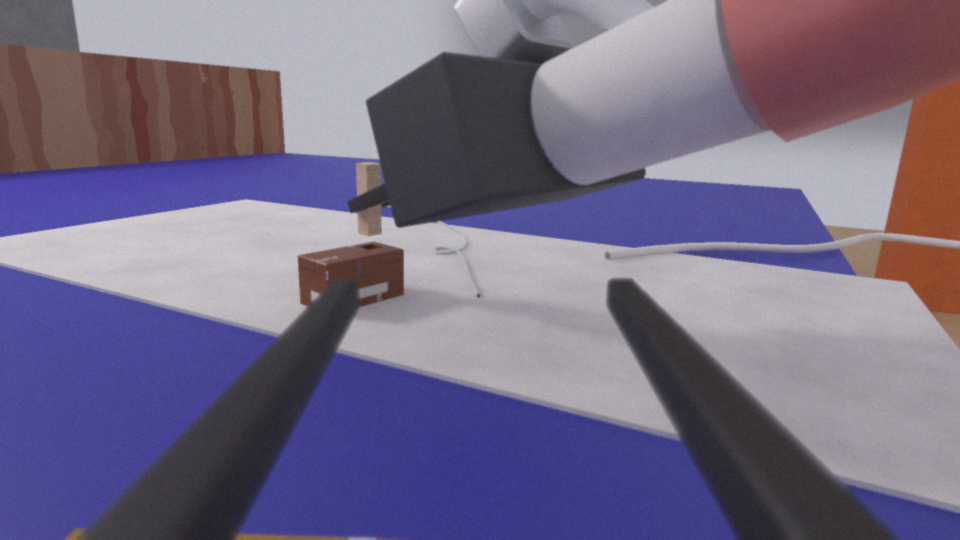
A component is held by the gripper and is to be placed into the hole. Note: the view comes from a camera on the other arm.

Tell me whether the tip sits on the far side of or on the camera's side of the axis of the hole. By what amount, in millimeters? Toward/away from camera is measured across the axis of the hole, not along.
Hard to tell from this view: probably between 9.0 mm to the camera's side and 2.0 mm to the far side. A closer look or another angle would help.
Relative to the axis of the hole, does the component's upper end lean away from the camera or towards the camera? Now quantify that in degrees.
0°
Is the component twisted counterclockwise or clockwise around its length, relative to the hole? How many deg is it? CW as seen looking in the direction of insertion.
Hard to tell from this view: probably between 24° clockwise and 4° counterclockwise. I'd look again from closer, or from another side.
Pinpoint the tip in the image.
(370, 234)
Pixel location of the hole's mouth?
(370, 246)
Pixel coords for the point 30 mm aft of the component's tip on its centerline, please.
(368, 180)
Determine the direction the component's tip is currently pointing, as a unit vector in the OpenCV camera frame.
[-0.03, 0.96, 0.27]
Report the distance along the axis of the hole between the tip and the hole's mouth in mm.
7.5 mm
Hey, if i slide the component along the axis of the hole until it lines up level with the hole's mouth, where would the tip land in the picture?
(370, 246)
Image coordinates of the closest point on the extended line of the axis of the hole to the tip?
(370, 233)
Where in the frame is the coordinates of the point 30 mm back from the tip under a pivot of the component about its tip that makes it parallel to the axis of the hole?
(368, 180)
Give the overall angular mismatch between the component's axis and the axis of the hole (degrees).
0°
